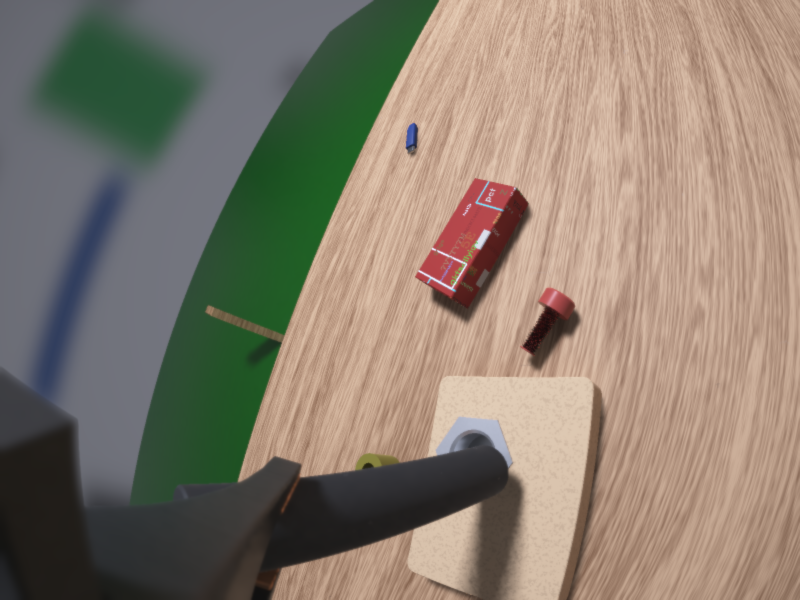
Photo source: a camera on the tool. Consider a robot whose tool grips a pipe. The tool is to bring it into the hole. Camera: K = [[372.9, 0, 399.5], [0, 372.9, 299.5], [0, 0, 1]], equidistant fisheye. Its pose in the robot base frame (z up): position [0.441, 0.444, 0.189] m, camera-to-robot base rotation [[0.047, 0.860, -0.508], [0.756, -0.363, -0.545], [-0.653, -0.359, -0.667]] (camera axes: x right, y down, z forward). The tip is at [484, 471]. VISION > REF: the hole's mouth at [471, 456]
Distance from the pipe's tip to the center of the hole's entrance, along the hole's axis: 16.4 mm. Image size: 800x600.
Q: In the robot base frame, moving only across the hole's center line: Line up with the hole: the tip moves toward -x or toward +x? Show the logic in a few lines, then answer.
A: Move toward the bottom of the picture ≈ -7.2 mm, along [0.99, -0.16, 0.00]
Move further from the camera ≈ 16.8 mm, along [-0.16, -0.99, 0.00]
x: -7.2 × 0.99 + 16.8 × -0.16 = -9.8 mm
Answer: -x
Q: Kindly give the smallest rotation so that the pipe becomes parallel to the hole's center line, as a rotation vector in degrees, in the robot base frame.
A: [-5, -10, 0]
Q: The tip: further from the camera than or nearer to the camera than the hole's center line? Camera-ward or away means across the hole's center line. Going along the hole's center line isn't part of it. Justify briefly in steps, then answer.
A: Tip at [484, 471], hole at [471, 456]
Gap along the axis ≈ 16.4 mm
Pushed straight in, it lands at [500, 470]
Its miss has a component of 30.0 px nearer to the camera
Scale that way ≈ 1.78 px/mm
Offset = 30.0 / 1.78 = 16.9 mm
Answer: Nearer
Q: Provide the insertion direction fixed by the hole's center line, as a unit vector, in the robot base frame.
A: [0.00, 0.00, -1.00]
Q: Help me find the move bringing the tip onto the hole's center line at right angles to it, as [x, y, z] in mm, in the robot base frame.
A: [-9.8, -15.5, 0.0]
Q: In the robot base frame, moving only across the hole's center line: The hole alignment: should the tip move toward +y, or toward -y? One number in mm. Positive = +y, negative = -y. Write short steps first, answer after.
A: Move toward the bottom of the picture ≈ -7.2 mm, along [0.99, -0.16, 0.00]
Move further from the camera ≈ 16.8 mm, along [-0.16, -0.99, 0.00]
y: -7.2 × -0.16 + 16.8 × -0.99 = -15.5 mm
Answer: -15.5
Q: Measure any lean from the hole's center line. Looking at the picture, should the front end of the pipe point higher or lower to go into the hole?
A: lower
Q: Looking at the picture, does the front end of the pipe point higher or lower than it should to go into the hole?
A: higher
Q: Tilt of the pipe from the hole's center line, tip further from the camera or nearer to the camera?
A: Nearer
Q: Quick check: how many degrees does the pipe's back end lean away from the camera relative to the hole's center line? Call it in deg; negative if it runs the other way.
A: +4
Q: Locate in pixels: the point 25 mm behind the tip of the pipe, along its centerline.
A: [451, 482]
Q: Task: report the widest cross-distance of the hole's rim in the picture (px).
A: 47
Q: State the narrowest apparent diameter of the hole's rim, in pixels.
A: 41
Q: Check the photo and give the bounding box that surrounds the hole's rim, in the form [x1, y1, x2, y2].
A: [451, 432, 493, 479]
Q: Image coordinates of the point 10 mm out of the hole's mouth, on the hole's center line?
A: [461, 455]
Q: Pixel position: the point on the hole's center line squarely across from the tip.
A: [454, 455]
